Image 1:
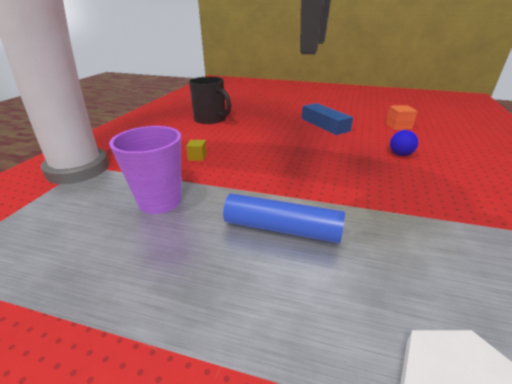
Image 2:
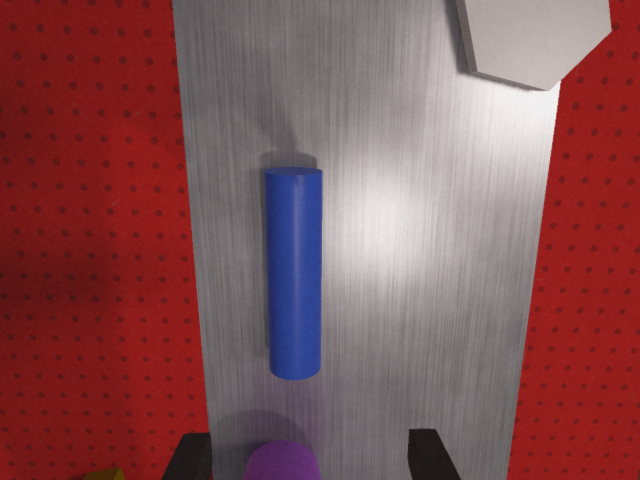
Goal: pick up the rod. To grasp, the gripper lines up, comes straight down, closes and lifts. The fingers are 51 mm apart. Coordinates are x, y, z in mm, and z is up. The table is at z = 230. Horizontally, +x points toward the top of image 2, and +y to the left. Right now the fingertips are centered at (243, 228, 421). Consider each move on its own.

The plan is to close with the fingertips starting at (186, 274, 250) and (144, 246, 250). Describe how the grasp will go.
A finger catches its edge, and pushes it aside.

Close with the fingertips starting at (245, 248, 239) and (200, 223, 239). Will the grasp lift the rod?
No.
